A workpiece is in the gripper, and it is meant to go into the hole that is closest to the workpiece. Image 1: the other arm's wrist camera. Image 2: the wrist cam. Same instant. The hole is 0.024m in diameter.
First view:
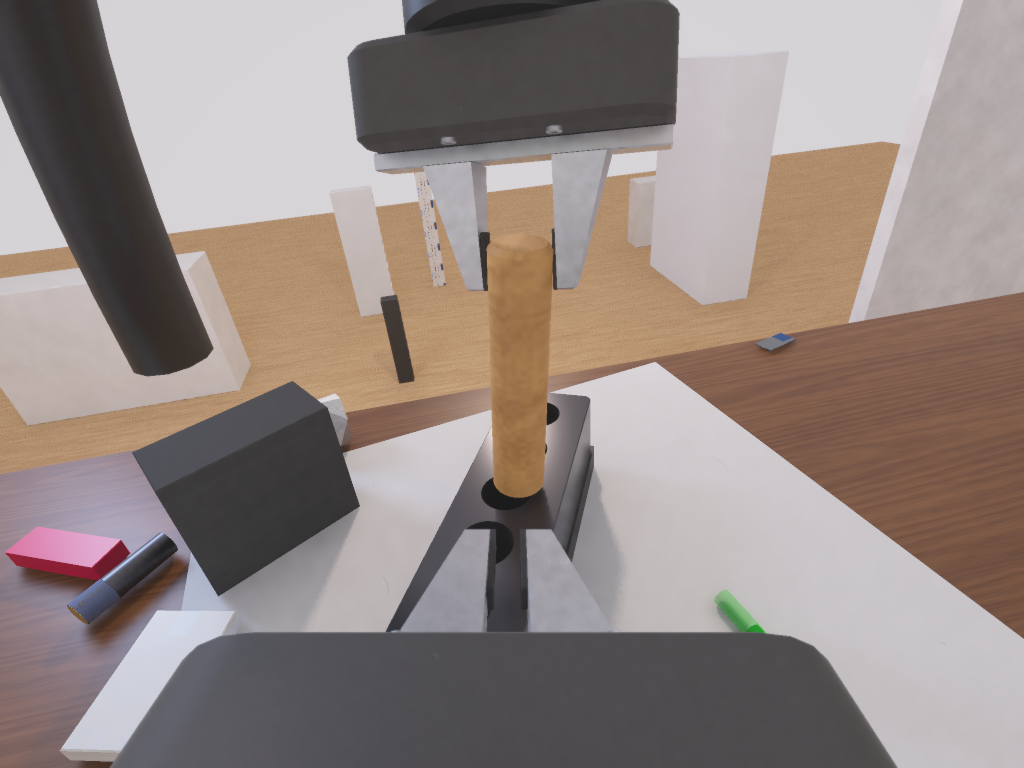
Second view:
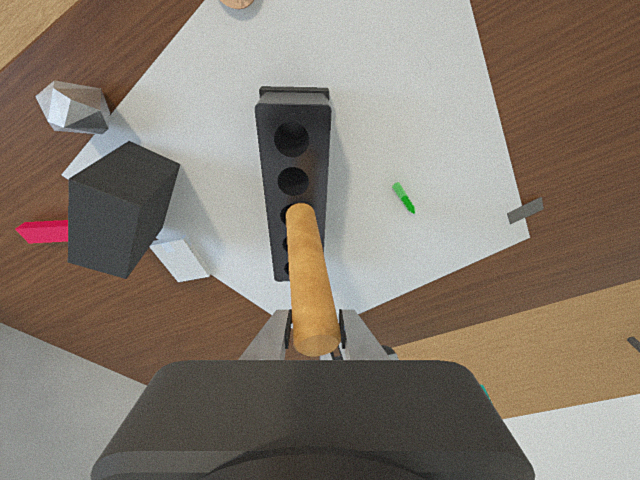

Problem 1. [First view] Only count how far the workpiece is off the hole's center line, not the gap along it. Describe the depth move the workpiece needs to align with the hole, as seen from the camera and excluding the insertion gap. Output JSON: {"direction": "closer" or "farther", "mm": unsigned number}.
{"direction": "closer", "mm": 1.7}
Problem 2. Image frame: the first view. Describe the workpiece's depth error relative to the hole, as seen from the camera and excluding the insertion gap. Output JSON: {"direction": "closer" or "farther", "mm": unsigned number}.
{"direction": "farther", "mm": 1.7}
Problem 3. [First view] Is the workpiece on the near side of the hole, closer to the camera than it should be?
No
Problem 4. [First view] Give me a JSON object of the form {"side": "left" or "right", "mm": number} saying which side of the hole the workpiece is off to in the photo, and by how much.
{"side": "right", "mm": 6.0}
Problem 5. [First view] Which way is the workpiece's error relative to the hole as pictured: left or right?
Right
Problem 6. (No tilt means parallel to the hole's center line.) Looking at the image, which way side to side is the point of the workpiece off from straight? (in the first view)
Left
